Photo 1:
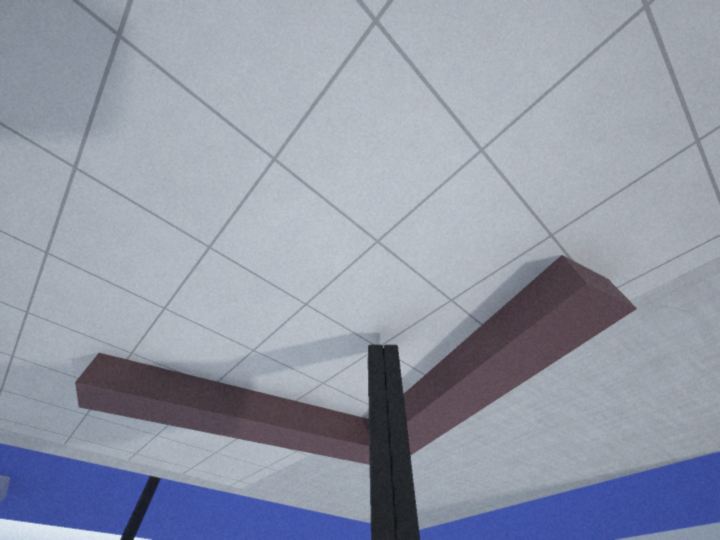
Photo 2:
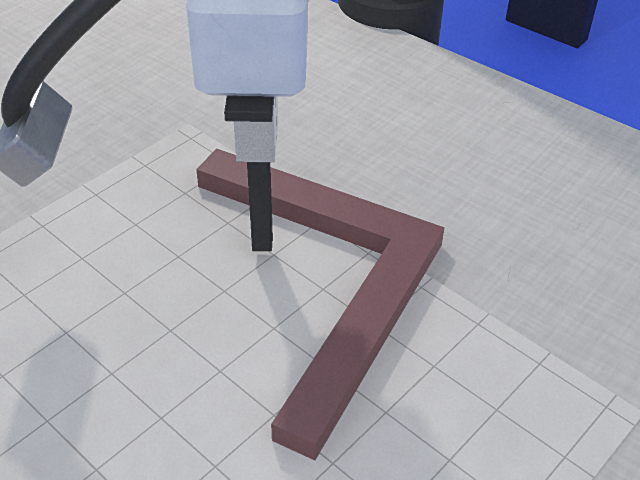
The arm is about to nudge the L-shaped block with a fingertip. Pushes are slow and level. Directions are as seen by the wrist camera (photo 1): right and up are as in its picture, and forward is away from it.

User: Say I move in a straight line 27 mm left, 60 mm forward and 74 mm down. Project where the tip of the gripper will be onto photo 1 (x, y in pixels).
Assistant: (331, 447)

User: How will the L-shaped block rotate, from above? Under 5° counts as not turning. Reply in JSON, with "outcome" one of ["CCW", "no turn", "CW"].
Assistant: {"outcome": "no turn"}

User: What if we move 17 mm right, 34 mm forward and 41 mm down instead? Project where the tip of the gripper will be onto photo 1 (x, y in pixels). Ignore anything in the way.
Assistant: (408, 411)

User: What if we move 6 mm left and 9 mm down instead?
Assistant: (367, 373)
